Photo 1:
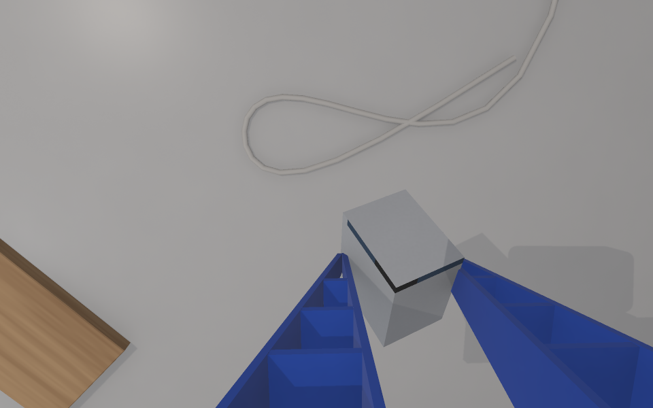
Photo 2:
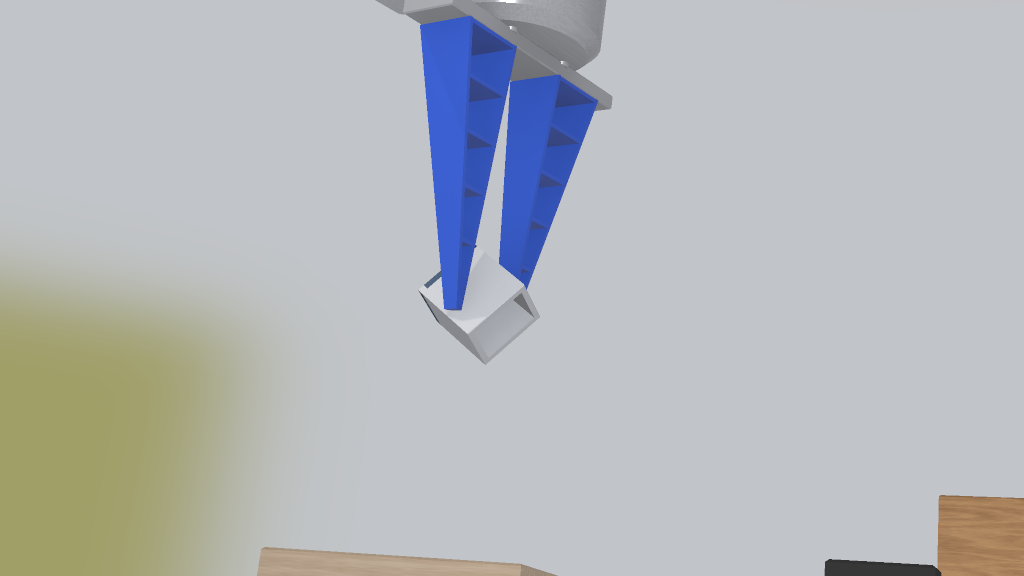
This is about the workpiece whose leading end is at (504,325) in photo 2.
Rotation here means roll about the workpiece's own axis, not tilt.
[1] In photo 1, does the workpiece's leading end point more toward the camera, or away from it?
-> Away
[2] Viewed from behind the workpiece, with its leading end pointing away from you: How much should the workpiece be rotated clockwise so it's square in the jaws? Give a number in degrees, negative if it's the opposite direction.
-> 25.2
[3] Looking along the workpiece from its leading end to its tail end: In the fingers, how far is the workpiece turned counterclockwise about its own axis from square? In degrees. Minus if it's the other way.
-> -25.2
